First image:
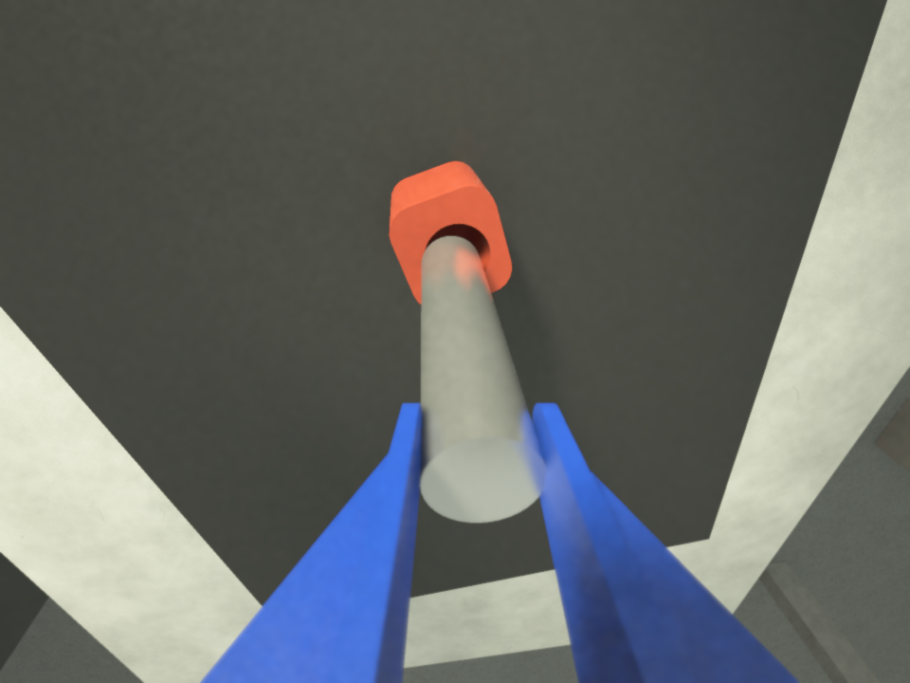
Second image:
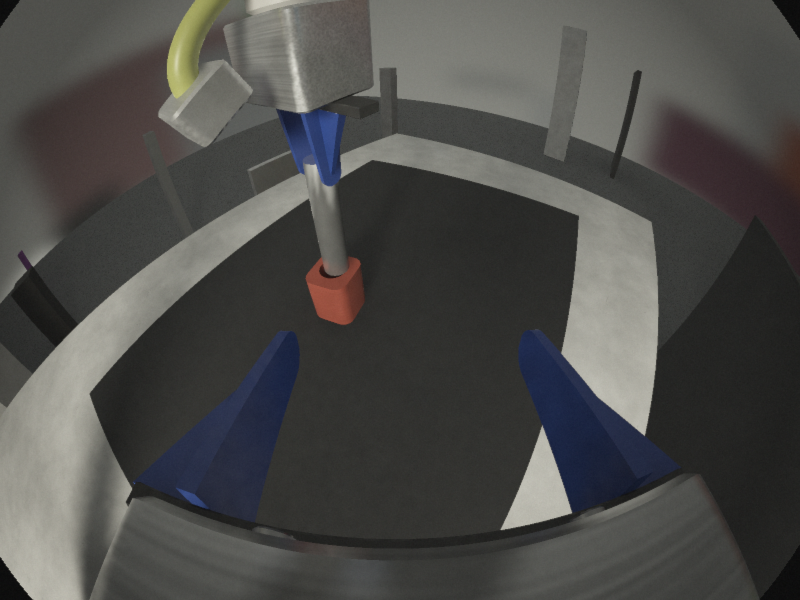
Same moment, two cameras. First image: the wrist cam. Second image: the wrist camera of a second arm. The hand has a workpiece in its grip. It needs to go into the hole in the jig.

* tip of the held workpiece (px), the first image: (450, 265)
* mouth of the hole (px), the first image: (457, 256)
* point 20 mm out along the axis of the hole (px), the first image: (464, 279)
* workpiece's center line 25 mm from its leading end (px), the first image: (455, 294)
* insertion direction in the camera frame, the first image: [-0.11, -0.55, 0.83]
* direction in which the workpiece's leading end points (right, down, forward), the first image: [-0.07, -0.54, 0.84]
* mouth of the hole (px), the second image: (333, 268)
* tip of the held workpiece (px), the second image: (336, 266)
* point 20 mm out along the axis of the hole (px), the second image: (329, 250)
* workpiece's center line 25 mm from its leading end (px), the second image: (332, 244)
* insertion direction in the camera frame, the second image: [0.02, 0.69, 0.72]
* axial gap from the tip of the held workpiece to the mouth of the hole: 1.8 mm
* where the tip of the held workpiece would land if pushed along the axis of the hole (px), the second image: (337, 268)
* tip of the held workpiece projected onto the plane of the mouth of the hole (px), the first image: (450, 263)
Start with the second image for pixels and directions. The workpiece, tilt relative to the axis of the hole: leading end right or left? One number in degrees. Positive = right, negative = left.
-0.7
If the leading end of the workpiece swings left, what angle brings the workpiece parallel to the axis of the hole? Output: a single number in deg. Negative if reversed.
-0.7
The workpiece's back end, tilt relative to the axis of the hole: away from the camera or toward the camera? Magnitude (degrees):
toward, 2.6°
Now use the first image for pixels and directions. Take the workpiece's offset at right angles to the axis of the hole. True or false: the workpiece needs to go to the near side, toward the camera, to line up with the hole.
True
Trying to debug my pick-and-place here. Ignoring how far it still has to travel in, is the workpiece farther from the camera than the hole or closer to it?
Farther
